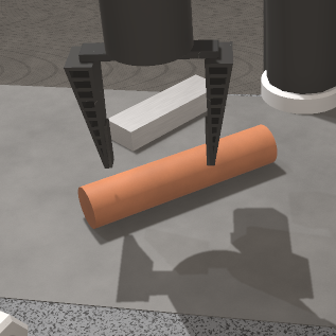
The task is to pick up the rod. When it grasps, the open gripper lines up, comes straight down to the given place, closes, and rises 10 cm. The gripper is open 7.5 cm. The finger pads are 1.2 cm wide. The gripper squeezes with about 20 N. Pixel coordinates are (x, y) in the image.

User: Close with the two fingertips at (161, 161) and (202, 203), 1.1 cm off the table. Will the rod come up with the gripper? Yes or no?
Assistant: Yes
